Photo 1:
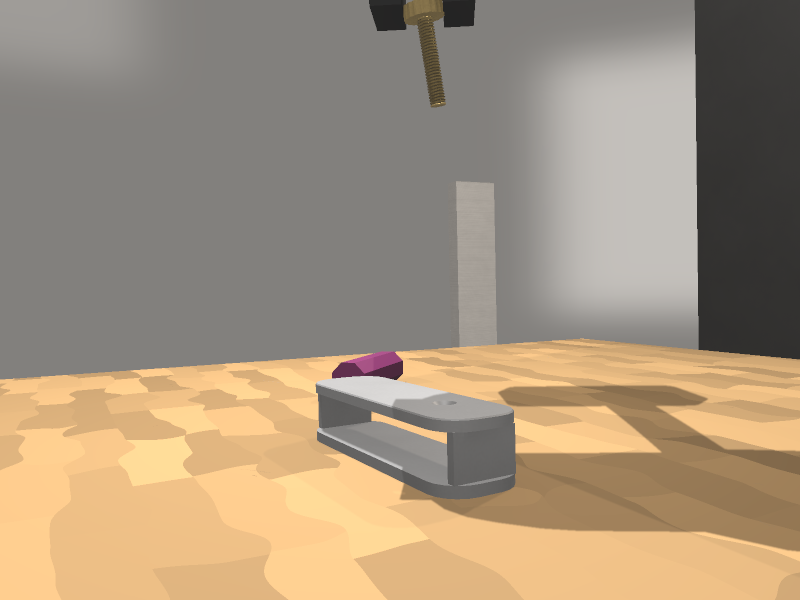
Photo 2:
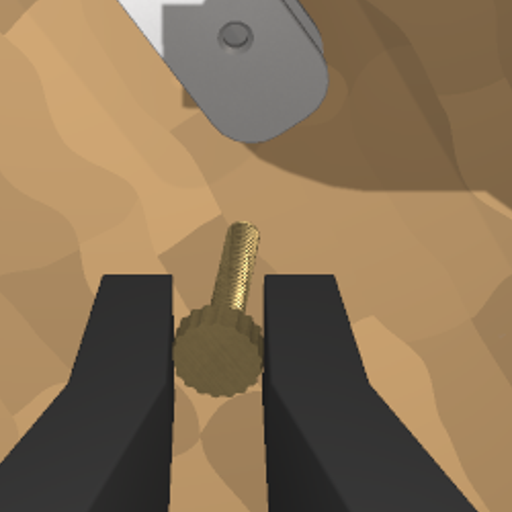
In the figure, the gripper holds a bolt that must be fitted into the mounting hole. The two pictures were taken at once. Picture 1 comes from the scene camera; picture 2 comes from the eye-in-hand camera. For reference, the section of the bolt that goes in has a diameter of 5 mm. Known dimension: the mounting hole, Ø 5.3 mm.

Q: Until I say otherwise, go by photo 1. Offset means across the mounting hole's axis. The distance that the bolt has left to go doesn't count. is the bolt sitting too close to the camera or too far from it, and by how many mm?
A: too far from the camera, 1.0 mm

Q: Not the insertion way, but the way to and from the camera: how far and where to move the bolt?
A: 1.0 mm closer to the camera

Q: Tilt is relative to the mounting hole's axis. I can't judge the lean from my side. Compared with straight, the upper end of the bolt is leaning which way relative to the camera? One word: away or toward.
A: toward

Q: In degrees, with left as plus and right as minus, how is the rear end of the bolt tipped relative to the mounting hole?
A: +8°
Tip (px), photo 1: (438, 105)
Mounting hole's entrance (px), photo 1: (444, 402)
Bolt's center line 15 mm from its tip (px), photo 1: (430, 54)
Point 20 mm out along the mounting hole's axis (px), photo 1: (442, 336)
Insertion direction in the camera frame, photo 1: [0.02, 1.00, 0.02]
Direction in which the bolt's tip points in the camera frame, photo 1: [0.17, 0.98, 0.12]
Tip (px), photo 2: (243, 234)
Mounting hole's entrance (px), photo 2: (235, 38)
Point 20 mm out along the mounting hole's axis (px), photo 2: (236, 72)
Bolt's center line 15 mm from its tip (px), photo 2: (230, 294)
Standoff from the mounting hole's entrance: 88.8 mm
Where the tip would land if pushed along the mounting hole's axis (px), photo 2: (235, 33)
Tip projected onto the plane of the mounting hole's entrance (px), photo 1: (444, 402)
